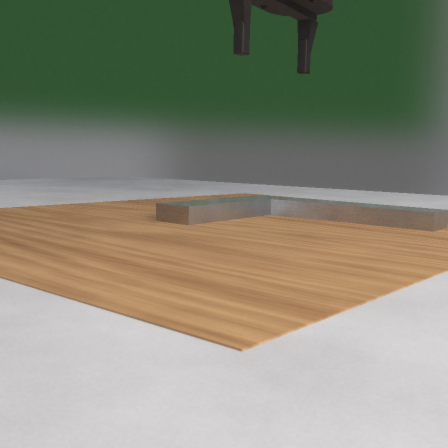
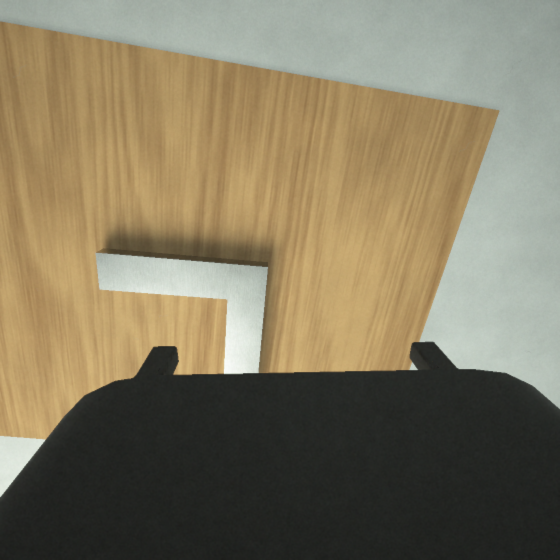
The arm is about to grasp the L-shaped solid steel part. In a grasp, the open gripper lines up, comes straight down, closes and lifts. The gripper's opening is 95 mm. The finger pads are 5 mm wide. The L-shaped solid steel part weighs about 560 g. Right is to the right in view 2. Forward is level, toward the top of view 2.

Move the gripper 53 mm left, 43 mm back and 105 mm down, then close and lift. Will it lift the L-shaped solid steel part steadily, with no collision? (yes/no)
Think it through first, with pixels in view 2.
Open fingertips: [151, 323] and [277, 321]
Their height above the table: 7 mm
Way in: clear.
The fingers overlap it by 5 mm from their tips.
Width at the pads: 27 mm
Once gripped, the pads press on it head-on.
Weight: about 560 g
Center of mass: [215, 321], 21 mm horizontally from the middle of where it's gripped
The pads can hold that.
Answer: yes

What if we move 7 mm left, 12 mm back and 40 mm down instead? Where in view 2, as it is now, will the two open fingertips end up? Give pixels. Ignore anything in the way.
[188, 329] and [364, 327]

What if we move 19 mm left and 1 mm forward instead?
[129, 352] and [363, 347]
